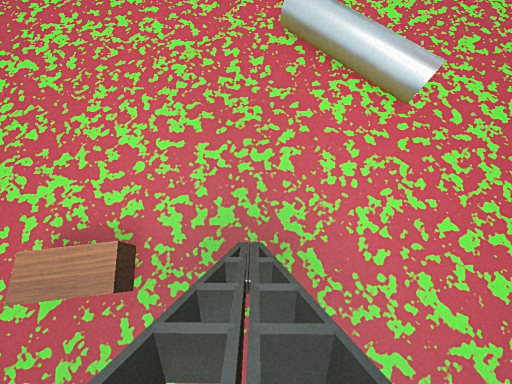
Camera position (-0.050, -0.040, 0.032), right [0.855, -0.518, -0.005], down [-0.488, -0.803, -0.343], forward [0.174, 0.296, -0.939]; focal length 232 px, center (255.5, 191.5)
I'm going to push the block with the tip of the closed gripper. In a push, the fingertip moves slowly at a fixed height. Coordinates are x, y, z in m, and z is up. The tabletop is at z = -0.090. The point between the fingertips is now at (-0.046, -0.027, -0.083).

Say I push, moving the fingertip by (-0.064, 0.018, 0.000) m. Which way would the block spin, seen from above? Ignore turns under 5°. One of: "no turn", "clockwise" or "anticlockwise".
clockwise

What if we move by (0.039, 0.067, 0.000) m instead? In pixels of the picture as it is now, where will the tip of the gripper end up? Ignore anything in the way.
(248, 116)
